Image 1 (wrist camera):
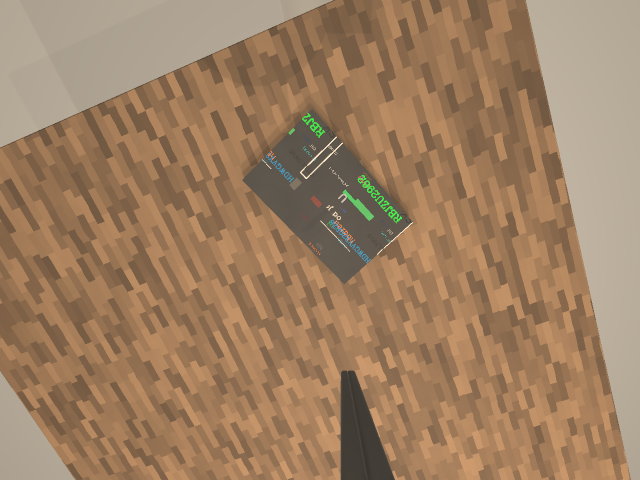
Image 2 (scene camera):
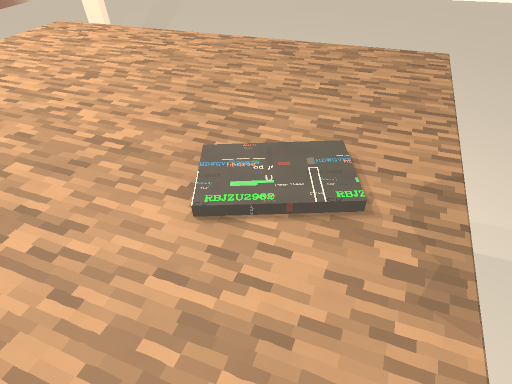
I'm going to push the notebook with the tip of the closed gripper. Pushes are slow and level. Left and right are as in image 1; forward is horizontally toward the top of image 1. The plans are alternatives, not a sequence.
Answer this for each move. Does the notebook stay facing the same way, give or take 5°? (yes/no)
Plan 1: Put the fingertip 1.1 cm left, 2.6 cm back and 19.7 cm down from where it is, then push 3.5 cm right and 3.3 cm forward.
no
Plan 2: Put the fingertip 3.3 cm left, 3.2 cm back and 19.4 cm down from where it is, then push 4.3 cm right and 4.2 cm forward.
no
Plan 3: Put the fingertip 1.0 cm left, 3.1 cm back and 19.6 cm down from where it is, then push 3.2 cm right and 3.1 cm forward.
no
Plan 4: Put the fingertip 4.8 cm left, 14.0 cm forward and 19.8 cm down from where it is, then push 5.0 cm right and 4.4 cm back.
no
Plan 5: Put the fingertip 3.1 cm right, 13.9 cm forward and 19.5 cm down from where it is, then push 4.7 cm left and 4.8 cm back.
no
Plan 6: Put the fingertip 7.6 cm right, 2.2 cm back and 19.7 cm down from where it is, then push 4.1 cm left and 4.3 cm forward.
yes
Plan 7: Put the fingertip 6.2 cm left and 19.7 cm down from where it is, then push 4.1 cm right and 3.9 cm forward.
yes
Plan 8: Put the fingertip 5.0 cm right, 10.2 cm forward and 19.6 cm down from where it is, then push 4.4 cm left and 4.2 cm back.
yes
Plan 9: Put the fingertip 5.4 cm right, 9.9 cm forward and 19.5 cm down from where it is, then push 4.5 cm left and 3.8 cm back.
yes
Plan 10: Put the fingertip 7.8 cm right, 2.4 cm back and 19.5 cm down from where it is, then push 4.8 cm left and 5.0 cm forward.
yes
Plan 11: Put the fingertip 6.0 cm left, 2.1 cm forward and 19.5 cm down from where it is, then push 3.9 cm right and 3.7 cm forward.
no
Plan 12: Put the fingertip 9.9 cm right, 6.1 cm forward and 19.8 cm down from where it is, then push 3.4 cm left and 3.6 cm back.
no
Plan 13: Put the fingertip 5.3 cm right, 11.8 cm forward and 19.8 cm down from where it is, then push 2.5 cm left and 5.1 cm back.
no
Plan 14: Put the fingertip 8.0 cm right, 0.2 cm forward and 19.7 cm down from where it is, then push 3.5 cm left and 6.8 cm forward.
no
